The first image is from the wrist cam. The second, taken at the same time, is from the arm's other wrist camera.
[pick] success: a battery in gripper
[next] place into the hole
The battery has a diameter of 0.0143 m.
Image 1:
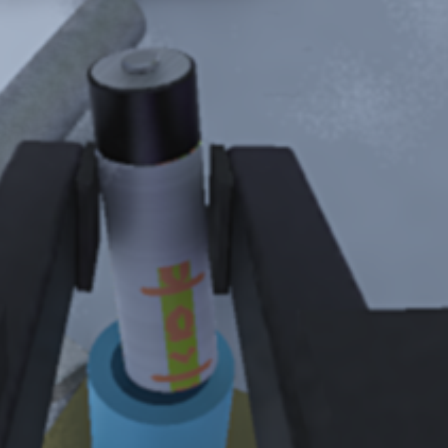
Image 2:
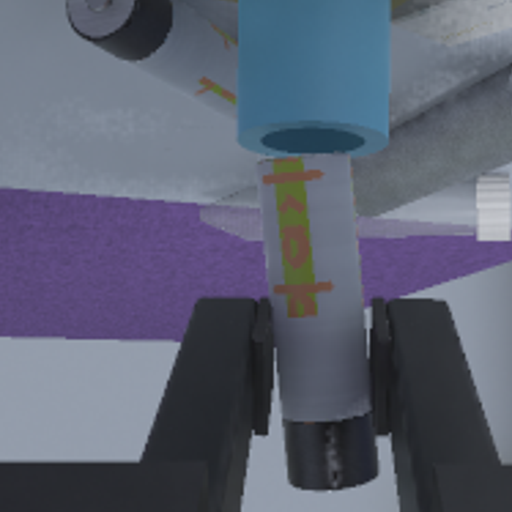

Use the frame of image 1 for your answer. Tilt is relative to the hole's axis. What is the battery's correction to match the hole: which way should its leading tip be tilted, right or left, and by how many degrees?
Left, 6.3 degrees

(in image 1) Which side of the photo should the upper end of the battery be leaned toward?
The right.

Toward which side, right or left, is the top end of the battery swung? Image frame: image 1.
left

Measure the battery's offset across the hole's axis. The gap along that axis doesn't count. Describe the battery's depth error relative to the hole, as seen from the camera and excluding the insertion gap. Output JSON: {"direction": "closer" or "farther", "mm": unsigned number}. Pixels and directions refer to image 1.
{"direction": "closer", "mm": 1}

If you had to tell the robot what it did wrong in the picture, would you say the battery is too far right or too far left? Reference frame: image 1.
I'd say it's too far right.

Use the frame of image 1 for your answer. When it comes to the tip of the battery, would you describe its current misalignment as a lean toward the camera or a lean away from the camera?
Toward

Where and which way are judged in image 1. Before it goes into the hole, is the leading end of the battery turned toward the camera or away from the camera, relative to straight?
toward
